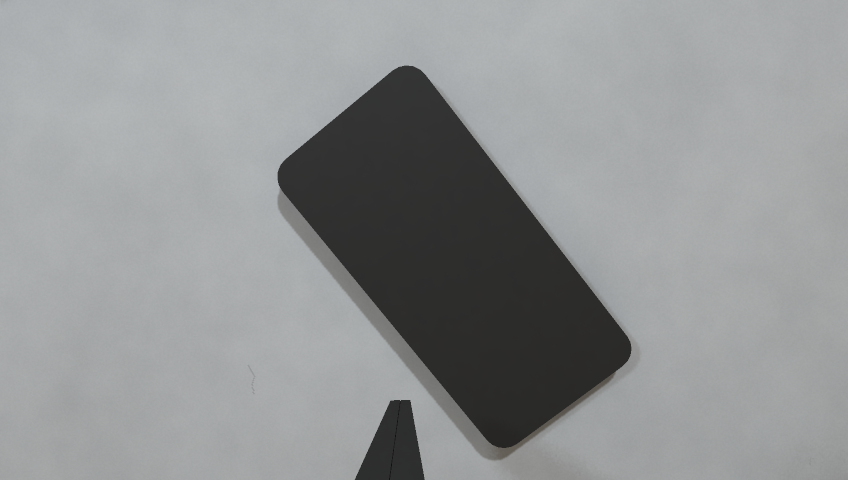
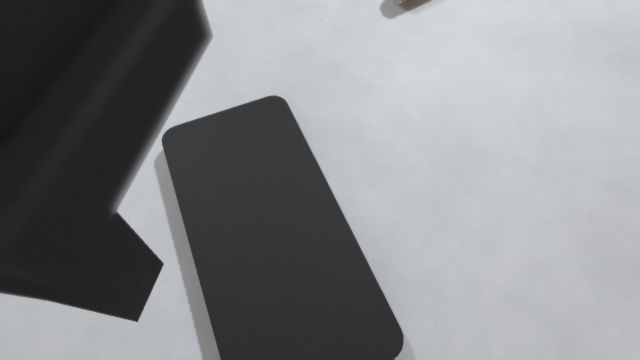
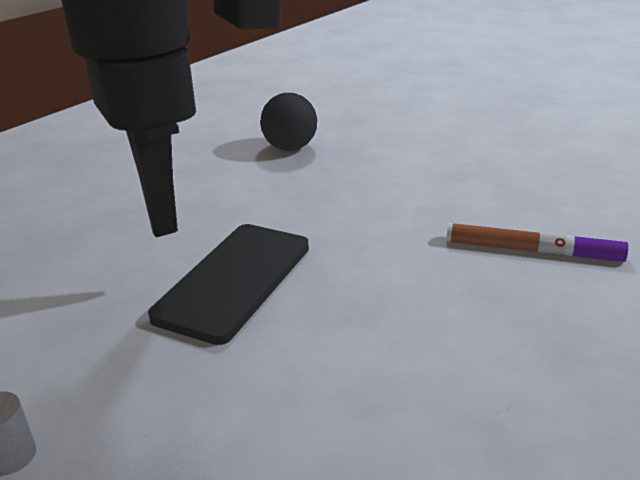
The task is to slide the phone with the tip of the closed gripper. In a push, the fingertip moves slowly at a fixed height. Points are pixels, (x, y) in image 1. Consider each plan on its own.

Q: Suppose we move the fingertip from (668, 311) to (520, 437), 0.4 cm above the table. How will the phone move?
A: It slides, and turns clockwise by about 30° (seen from above).

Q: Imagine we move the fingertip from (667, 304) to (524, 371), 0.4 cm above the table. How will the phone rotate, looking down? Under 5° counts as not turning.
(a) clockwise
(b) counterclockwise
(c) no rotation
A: a

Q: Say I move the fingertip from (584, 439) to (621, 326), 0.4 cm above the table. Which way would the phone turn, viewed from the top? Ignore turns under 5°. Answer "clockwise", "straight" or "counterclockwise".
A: counterclockwise

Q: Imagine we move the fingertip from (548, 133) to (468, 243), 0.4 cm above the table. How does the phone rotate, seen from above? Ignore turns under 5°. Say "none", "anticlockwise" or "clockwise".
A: none
